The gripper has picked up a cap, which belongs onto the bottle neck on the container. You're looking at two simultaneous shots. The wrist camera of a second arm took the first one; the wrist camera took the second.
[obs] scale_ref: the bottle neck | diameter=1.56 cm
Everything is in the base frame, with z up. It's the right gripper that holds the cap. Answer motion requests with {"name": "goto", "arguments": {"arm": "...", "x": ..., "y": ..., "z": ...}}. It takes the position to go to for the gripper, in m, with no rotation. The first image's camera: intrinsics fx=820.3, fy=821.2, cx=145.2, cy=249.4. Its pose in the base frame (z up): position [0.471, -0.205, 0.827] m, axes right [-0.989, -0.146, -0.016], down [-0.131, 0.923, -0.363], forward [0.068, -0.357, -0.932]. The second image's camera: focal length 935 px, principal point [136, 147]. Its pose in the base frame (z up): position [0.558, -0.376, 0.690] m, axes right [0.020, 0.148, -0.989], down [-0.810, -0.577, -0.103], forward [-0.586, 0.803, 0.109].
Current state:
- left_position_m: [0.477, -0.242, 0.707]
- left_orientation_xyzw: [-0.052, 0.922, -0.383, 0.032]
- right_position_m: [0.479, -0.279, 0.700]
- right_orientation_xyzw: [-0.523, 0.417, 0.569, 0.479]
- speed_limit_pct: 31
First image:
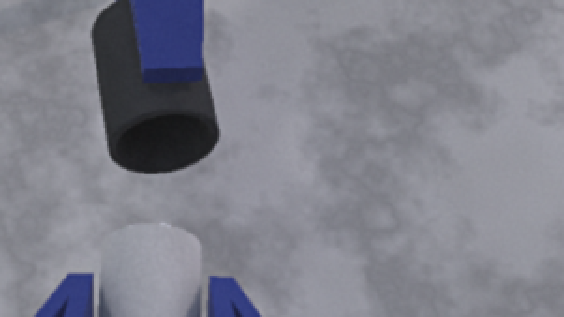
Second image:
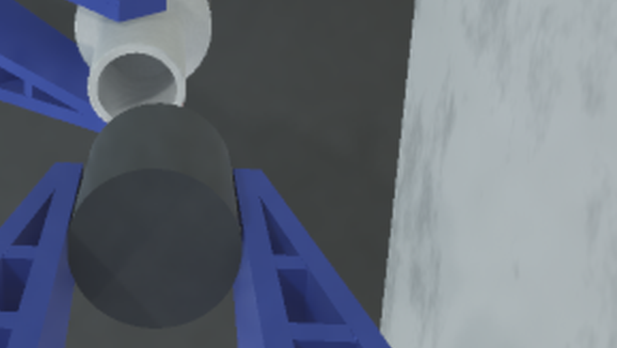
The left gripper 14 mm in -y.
{"name": "goto", "arguments": {"arm": "left", "x": 0.477, "y": -0.256, "z": 0.707}}
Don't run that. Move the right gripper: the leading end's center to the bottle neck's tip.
{"name": "goto", "arguments": {"arm": "right", "x": 0.478, "y": -0.257, "z": 0.706}}
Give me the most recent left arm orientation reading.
[-0.052, 0.922, -0.383, 0.032]
